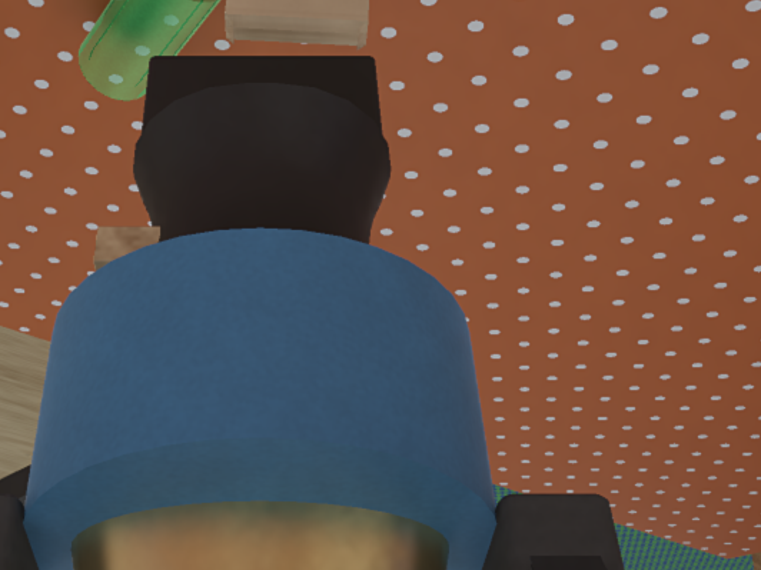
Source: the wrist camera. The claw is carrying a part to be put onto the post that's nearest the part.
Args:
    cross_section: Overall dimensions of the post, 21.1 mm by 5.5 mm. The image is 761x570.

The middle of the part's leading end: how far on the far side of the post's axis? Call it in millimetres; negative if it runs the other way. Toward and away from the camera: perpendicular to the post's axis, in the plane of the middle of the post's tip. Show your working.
Leading end at [262, 96], post at [295, 36]
Gap along the axis ≈ 11.2 mm
Pushed straight on, it lands at [268, 36]
Its miss has a component of 2.1 px away from the camera
Scale that way ≈ 4.42 px/mm
Offset = 2.1 / 4.42 = 0.5 mm
So: 0.5
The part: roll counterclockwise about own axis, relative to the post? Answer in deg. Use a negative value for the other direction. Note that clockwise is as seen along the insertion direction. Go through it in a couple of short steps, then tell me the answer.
Across its leading end, its midline runs from [152, 96] to [372, 96]
Matched to the post, that would run from [152, 96] to [372, 96]
So it's rolled about 0°
So: 0
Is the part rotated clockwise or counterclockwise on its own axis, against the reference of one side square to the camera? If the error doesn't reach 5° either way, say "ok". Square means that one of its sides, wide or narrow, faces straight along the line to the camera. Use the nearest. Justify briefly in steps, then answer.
Across its leading end, its midline runs from [152, 96] to [372, 96]
Square to the camera, that would run from [152, 95] to [372, 96]
So it's rolled about 0°
So: ok
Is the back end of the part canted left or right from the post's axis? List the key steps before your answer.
Leading end at [262, 96]
50 mm back along its center line: [260, 398]
If it were straight, that would be at [231, 430]
The difference has a component of 27.1 px right
At about 8.68 px/mm, that's 27.1 / 8.68 = 3.1 mm
Its back end leans asin(3.1 / 50) = 4° that way, so its leading end points left
So: right
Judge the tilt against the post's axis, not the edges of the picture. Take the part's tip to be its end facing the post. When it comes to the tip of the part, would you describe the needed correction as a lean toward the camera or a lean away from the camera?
Toward
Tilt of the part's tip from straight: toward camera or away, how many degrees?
Away, 10°
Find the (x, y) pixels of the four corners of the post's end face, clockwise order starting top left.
[224, 21], [366, 28], [364, 51], [226, 44]
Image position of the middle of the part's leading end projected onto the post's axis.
[290, 96]
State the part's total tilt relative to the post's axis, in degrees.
11°
